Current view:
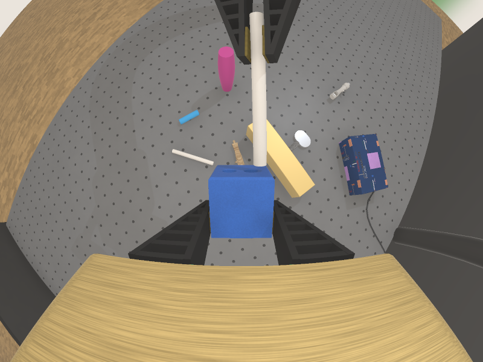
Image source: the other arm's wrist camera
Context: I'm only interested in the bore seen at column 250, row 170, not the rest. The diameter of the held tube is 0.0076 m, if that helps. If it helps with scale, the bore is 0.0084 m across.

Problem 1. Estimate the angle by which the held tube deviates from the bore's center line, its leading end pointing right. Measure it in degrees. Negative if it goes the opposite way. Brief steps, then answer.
Leading end at [260, 164]
50 mm back along its center line: [258, 75]
If it were straight, that would be at [260, 77]
The difference has a component of 2.0 px left
At about 1.84 px/mm, that's 2.0 / 1.84 = 1.1 mm
Its back end leans asin(1.1 / 50) = 1° that way, so its leading end points right
=> 1

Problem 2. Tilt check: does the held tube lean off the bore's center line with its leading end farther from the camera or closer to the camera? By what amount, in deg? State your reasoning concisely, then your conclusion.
If it were straight, the held tube would be seen about 80° from end-on
It's seen about 73° from end-on
Its back end leans 80 - 73 = 7° closer to the camera, so its leading end points farther from the camera
=> farther, 7 deg

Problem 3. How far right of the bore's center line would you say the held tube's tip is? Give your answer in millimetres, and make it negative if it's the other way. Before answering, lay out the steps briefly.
Leading end at [260, 164], bore at [250, 170]
Gap along the axis ≈ 4.1 mm
Pushed straight in, it lands at [259, 171]
Its miss has a component of 8.9 px right
Scale that way ≈ 1.72 px/mm
Offset = 8.9 / 1.72 = 5.2 mm
=> 5.2
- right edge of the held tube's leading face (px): [266, 164]
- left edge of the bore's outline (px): [243, 170]
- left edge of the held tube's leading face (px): [253, 164]
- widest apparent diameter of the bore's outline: 14 px
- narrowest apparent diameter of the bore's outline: 3 px
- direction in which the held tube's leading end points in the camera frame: [0.03, 0.93, 0.37]
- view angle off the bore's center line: 78 deg
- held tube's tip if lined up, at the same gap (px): [251, 163]
